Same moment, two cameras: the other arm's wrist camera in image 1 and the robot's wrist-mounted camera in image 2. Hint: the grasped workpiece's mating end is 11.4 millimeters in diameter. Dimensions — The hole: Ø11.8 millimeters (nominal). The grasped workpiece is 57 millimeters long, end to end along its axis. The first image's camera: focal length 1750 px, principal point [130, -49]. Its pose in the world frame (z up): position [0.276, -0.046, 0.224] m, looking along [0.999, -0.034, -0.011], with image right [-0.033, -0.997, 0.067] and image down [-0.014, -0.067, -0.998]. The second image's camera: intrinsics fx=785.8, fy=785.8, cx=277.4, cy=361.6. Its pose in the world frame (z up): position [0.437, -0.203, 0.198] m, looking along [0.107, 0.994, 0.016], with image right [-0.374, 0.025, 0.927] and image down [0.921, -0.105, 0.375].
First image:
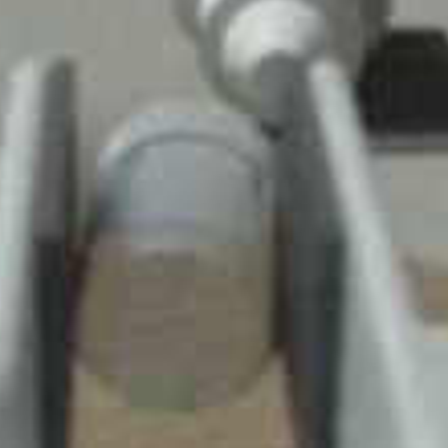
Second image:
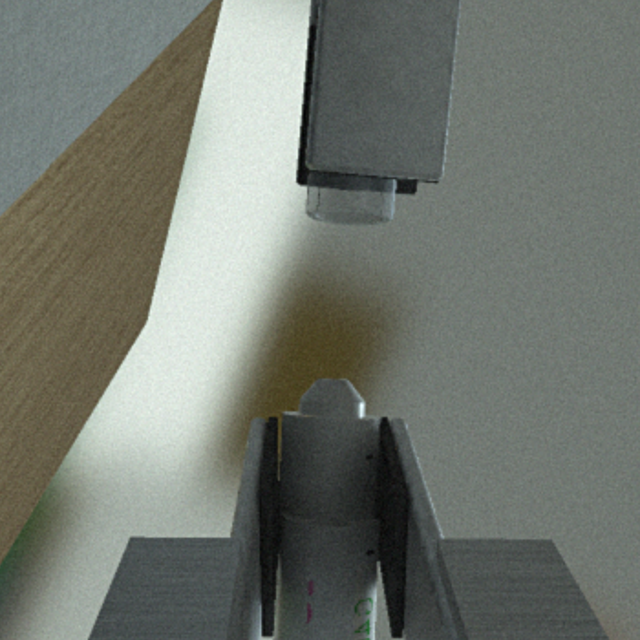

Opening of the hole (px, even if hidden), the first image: [191, 184]
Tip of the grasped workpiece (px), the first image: [278, 73]
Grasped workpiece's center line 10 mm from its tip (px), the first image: [280, 35]
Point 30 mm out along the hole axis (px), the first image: [208, 55]
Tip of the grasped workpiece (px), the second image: [333, 379]
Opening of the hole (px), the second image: [348, 217]
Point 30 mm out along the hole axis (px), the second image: [336, 381]
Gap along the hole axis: 29.5 mm
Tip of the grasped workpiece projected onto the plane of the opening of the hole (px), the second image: [346, 209]
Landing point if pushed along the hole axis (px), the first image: [274, 203]
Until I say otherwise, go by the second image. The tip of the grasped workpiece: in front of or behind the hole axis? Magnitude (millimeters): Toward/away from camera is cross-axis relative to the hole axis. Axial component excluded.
7.2 mm in front
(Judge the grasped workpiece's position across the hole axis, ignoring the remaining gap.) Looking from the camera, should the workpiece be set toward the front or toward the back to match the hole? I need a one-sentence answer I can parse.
It should be set toward the back.
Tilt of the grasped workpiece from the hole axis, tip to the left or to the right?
Left
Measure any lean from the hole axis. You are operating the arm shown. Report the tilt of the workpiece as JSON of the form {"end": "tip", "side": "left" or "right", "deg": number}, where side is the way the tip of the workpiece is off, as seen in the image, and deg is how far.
{"end": "tip", "side": "left", "deg": 1.8}
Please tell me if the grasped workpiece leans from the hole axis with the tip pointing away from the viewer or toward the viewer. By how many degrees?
0.1° away
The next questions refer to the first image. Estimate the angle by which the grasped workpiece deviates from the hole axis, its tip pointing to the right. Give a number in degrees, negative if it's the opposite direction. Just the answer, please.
-0.2
